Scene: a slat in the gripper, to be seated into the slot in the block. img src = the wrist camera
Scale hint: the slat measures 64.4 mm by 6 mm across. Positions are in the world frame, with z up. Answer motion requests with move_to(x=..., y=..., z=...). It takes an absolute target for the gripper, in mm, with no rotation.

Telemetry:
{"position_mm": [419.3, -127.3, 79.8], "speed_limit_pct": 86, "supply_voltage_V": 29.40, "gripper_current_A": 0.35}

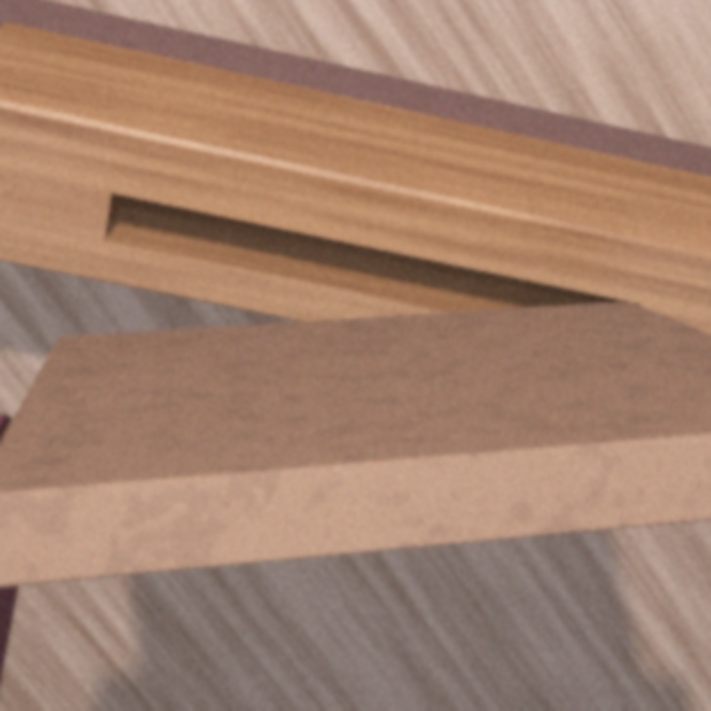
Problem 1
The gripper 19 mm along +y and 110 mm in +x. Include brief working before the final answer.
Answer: Now at [419.3, -127.3, 79.8]
Move by [110.0, 19.0, 0.0]
x: 419.3 + 110.0 = 529.3
y: -127.3 + 19.0 = -108.3
z: 79.8 + 0.0 = 79.8
Final answer: move_to(x=529.3, y=-108.3, z=79.8)
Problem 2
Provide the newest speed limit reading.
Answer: 86%
